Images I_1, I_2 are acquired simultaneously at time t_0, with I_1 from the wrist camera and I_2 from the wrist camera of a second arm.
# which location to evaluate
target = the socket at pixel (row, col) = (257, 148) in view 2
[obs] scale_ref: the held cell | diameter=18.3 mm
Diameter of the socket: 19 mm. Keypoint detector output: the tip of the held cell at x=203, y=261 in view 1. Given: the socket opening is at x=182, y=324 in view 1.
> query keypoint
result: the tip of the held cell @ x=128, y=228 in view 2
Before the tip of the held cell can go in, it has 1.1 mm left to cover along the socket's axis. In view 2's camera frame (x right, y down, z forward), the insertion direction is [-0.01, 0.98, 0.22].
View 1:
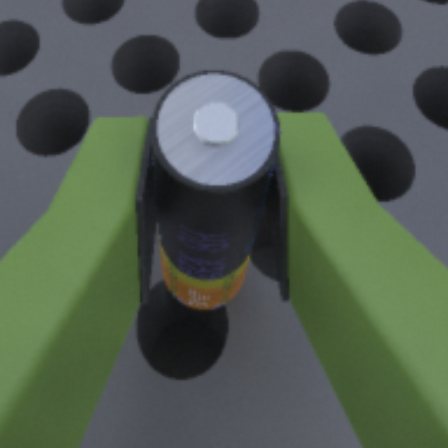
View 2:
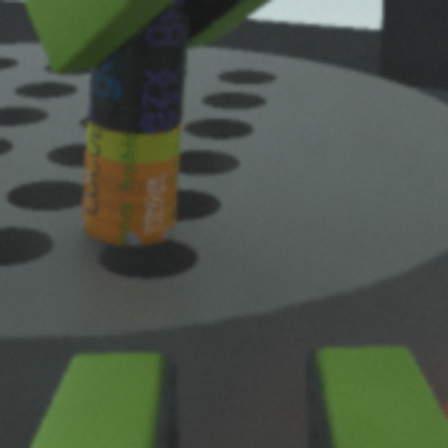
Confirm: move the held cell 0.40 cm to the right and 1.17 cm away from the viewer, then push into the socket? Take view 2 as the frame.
Not yet. That move goes the wrong way. Swing the held cell's upper end 4 degrees to the left, pivoting on its bottom. Shift the held cell 0.40 cm to the right and 1.17 cm toward the viewer. Then slide it straight in.
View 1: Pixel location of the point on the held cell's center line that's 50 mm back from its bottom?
x=212, y=169
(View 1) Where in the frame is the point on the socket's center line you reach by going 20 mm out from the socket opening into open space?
x=177, y=294
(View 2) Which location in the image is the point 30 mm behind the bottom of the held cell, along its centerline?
x=137, y=83
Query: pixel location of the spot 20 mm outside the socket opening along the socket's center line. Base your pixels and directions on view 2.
x=148, y=156
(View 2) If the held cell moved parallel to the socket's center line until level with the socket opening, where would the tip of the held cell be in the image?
x=128, y=233
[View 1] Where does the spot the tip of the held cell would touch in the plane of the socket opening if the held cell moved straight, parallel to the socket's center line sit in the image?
x=203, y=263
